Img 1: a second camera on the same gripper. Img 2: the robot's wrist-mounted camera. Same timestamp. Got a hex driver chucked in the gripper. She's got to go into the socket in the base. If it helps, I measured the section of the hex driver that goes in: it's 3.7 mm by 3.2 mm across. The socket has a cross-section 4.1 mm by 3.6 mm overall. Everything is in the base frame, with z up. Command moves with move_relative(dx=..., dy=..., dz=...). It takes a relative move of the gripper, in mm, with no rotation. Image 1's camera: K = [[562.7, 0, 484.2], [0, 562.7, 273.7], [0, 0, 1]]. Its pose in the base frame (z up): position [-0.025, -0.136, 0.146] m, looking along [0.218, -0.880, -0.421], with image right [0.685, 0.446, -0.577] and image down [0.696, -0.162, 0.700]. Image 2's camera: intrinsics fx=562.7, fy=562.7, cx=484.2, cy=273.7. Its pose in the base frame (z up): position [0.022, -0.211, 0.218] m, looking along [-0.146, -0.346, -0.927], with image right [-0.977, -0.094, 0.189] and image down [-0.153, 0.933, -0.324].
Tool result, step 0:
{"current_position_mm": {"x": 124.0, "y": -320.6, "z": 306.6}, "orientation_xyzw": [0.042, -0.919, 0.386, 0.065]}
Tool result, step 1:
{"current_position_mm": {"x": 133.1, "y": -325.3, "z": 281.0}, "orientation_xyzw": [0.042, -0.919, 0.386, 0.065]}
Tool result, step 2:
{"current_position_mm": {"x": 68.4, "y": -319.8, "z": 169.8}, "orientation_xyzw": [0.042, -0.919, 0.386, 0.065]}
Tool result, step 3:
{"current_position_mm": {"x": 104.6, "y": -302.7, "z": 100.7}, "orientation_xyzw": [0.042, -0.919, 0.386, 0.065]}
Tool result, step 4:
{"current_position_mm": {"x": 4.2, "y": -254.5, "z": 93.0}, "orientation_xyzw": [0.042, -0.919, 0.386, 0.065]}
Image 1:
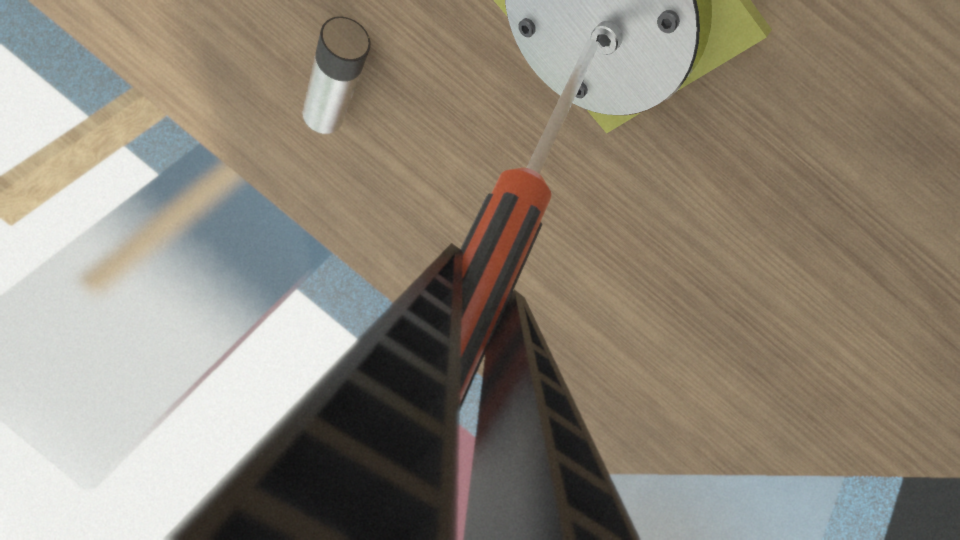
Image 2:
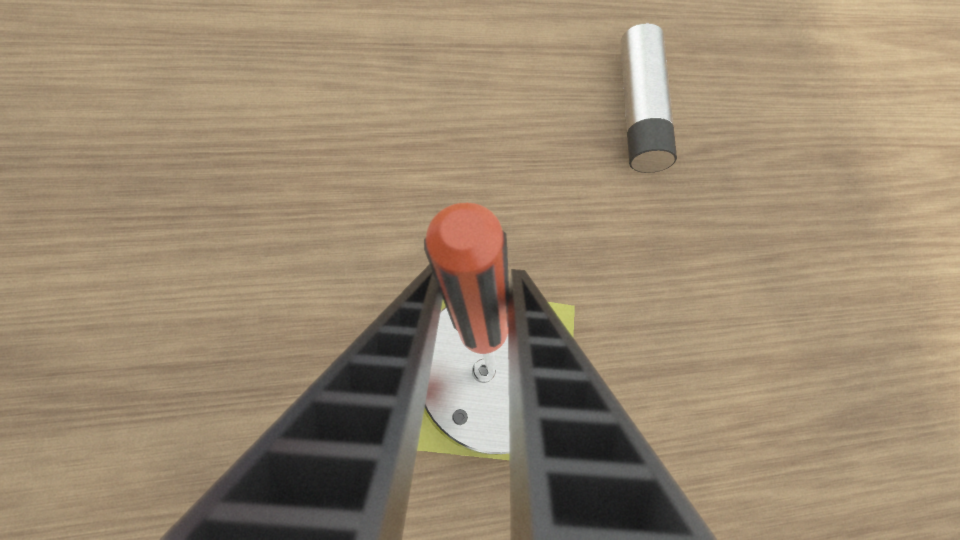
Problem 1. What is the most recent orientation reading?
[0.042, -0.919, 0.386, 0.065]
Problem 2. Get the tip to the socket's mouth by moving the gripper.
move_relative(dx=1.7, dy=0.3, dz=-3.5)
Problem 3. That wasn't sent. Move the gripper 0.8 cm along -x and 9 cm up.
move_relative(dx=-8.0, dy=0.0, dz=90.0)
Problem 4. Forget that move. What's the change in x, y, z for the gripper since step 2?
{"x": -64.2, "y": 65.3, "z": -76.8}
